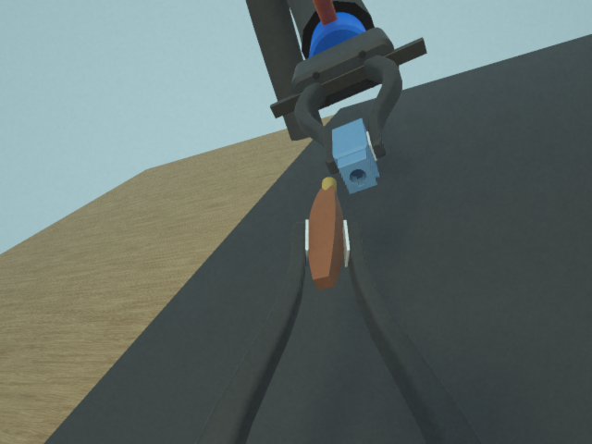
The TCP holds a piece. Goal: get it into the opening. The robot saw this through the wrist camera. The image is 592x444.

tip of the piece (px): x=329, y=182
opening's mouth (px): x=358, y=176
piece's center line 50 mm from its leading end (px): x=324, y=273
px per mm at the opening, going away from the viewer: 2.2
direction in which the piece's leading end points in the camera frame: [0.10, -0.64, 0.76]

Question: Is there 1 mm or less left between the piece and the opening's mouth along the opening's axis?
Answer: yes
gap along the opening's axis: 0.6 mm
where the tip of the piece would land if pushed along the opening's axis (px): x=329, y=181

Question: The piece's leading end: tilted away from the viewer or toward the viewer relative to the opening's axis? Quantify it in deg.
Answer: toward, 4.1 degrees

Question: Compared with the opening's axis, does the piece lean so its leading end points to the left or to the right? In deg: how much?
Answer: right, 2.6 degrees

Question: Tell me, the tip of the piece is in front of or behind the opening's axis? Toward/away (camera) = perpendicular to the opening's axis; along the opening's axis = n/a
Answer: behind

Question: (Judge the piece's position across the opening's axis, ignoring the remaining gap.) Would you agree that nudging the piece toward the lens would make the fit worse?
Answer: No
